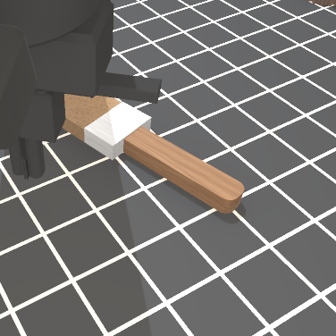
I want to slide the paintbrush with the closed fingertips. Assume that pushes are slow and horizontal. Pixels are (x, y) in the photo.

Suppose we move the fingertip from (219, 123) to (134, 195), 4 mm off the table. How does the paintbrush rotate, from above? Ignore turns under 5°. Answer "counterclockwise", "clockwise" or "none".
clockwise
